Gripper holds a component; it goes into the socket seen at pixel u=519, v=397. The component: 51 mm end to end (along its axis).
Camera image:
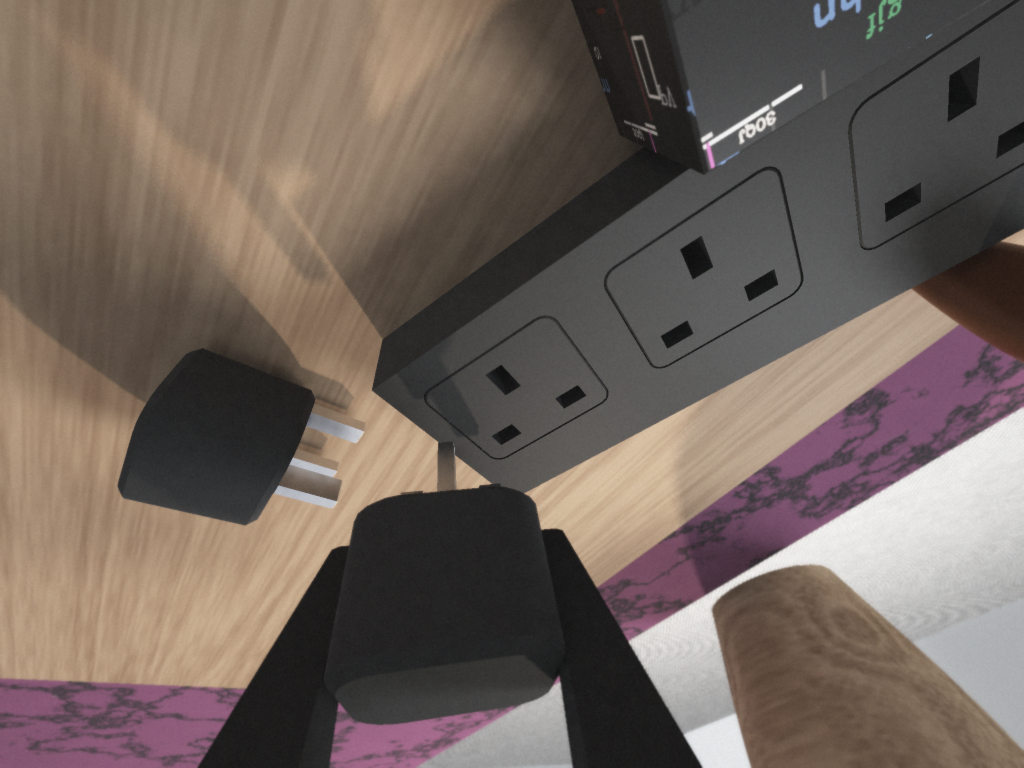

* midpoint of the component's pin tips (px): [449, 469]
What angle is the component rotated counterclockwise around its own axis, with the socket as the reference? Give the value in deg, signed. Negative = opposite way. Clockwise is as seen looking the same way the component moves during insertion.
-36
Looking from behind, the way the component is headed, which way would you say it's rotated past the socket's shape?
Clockwise.
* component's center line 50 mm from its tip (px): [451, 685]
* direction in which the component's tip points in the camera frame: [-0.13, -0.62, 0.77]
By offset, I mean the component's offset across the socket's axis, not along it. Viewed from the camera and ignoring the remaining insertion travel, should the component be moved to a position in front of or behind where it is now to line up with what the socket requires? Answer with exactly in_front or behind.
in_front
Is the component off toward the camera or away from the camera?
away from the camera
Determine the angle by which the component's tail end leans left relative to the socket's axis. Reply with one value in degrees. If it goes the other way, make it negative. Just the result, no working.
0
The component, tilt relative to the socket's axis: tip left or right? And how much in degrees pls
0°
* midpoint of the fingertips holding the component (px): [450, 540]
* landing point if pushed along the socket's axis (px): [448, 445]
